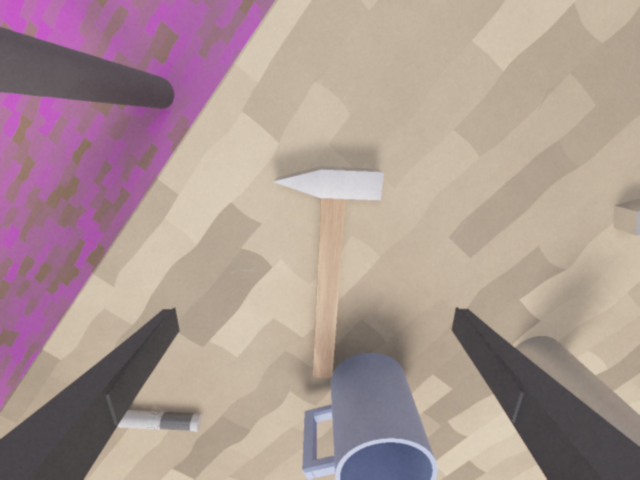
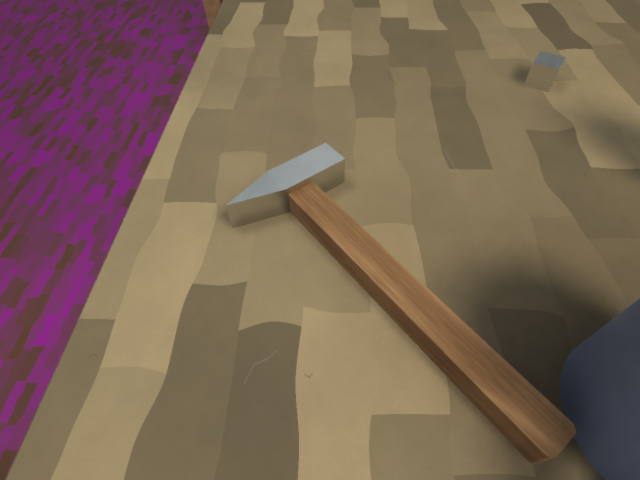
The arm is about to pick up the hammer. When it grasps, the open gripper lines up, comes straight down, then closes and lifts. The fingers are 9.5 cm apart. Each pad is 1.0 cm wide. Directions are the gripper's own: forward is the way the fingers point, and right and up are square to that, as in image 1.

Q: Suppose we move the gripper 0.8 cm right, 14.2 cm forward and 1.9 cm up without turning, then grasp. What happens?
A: It's held firmly, and lifts cleanly.

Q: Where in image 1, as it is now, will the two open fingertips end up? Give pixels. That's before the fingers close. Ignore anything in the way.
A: [263, 186] and [389, 186]
